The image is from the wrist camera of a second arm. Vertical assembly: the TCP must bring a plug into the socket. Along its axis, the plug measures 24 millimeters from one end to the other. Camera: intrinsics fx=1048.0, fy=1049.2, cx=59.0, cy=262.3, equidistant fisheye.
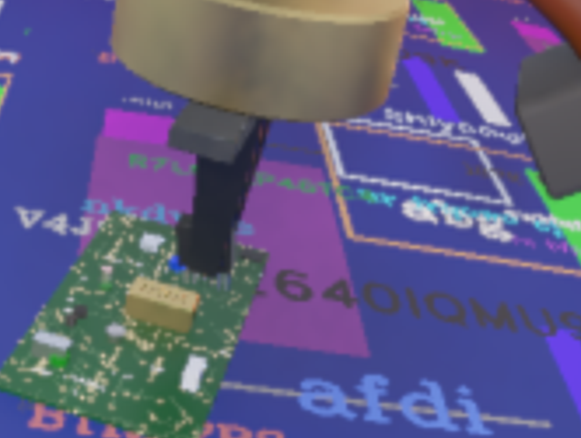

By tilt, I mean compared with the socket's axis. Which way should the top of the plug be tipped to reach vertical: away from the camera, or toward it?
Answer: away

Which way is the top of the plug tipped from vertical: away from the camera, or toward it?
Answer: toward

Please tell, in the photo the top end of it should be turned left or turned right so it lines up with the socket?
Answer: right

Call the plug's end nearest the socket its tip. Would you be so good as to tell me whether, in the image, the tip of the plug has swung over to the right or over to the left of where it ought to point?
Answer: It has swung 11° over to the right.

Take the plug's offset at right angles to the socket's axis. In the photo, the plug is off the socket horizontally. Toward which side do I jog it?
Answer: The left side

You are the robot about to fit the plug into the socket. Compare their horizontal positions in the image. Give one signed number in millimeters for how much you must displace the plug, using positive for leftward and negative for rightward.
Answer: +12.3 mm
